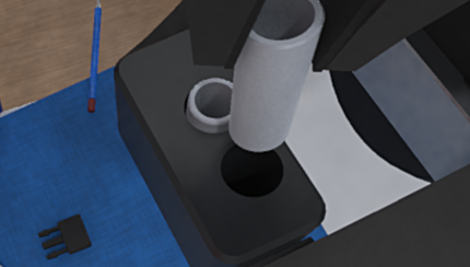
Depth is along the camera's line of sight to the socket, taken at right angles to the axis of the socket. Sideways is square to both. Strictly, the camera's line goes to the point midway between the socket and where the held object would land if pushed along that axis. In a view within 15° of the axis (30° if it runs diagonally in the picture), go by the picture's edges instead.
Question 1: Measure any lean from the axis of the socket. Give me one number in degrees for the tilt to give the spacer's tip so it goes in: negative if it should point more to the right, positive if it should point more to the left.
+9°
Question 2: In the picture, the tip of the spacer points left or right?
right
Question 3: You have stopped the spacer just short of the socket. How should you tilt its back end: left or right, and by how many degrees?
Right, 9°
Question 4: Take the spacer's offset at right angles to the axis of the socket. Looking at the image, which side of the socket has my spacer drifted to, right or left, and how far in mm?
Left, 2.8 mm
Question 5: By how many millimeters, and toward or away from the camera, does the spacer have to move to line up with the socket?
5.5 mm toward the camera.
